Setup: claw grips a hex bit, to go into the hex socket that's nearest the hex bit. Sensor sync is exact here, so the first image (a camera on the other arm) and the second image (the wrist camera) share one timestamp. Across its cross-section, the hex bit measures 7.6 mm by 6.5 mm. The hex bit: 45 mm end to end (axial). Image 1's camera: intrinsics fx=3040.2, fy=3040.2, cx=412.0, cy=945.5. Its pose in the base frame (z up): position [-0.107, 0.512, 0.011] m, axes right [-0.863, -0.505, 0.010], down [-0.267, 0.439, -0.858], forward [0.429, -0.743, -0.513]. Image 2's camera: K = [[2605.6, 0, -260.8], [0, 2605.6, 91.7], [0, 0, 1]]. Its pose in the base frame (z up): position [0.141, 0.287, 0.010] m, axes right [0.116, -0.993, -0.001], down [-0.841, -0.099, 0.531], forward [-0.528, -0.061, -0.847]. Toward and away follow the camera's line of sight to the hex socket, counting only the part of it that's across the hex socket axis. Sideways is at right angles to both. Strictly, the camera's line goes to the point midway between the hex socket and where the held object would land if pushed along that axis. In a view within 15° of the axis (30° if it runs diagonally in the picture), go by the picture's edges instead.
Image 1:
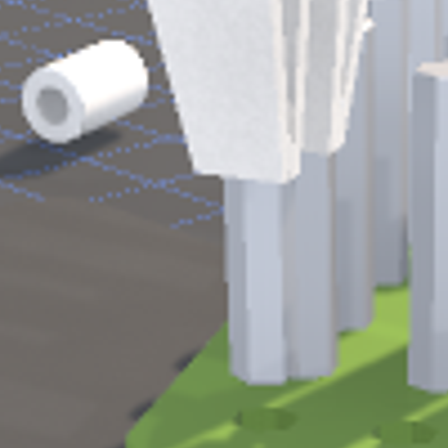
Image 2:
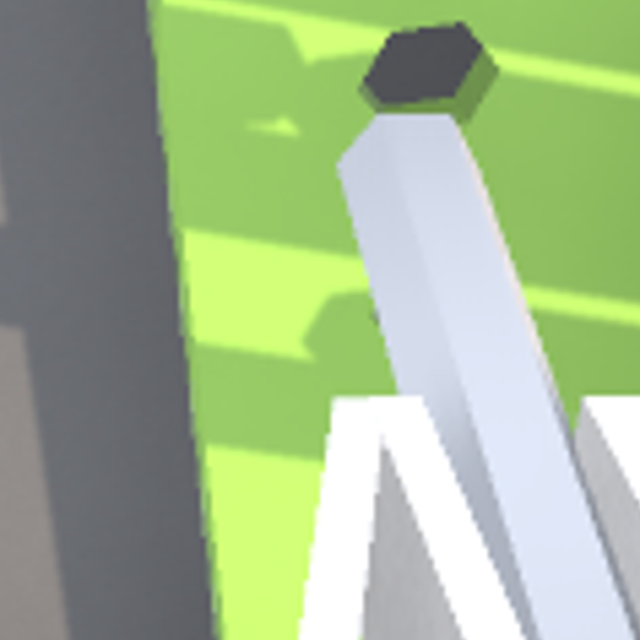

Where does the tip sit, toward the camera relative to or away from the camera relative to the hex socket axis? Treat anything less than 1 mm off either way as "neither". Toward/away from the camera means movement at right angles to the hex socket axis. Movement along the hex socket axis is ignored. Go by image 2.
neither

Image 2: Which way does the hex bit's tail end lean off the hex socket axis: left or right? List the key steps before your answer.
Tip at [405, 159]
30 mm back along its center line: [523, 535]
If it were straight, that would be at [551, 533]
The difference has a component of 26.4 px left
At about 23.09 px/mm, that's 26.4 / 23.09 = 1.1 mm
Its tail end leans asin(1.1 / 30) = 2° that way, so its tip points right
Answer: left

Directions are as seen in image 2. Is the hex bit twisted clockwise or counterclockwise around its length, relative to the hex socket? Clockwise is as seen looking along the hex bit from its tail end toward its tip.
clockwise

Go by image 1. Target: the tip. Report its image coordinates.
[265, 375]

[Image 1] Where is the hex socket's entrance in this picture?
[265, 419]

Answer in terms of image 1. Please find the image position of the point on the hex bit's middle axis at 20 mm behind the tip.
[259, 199]

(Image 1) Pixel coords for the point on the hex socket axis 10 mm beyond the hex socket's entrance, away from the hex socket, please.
[264, 333]

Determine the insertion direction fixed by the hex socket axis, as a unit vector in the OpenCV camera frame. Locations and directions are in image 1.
[-0.01, 0.86, 0.51]

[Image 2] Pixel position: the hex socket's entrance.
[428, 79]

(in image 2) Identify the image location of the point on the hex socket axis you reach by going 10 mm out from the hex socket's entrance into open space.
[471, 179]

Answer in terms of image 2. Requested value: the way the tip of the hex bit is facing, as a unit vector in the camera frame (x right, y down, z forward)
[0.04, -0.53, 0.84]

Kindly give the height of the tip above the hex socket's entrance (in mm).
6.2 mm

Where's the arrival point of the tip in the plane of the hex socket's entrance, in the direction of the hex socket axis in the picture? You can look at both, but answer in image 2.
[381, 98]

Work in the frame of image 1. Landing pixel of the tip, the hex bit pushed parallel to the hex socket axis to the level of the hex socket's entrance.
[265, 428]

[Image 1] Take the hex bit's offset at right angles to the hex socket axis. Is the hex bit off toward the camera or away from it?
toward

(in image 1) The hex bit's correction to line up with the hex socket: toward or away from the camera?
Away

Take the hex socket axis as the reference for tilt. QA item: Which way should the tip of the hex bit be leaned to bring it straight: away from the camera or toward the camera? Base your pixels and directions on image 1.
The tip should be leaned 2° toward the camera.

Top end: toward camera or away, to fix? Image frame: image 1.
away
